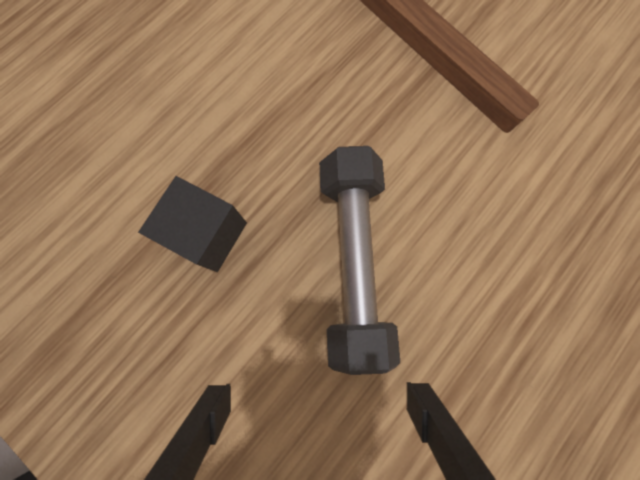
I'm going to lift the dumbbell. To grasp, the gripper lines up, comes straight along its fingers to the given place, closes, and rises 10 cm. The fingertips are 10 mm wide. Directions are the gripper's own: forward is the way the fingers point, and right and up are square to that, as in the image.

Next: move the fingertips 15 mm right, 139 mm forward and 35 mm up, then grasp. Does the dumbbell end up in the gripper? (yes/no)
yes
